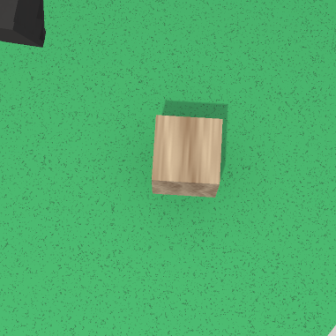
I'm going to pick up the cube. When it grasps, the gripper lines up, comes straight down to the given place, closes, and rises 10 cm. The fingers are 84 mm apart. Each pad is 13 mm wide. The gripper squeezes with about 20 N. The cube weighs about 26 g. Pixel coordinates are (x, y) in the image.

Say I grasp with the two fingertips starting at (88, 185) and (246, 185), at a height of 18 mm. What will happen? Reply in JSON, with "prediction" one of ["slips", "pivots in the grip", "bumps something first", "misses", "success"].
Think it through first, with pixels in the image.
Way in: clear.
The fingers overlap it by 17 mm from their tips.
Width at the pads: 35 mm
Once gripped, the pads press on it about 5° from head-on.
Weight: about 26 g
Center of mass: (186, 157), 15 mm horizontally from the middle of where it's gripped
The pads can hold that.
Answer: {"prediction": "success"}
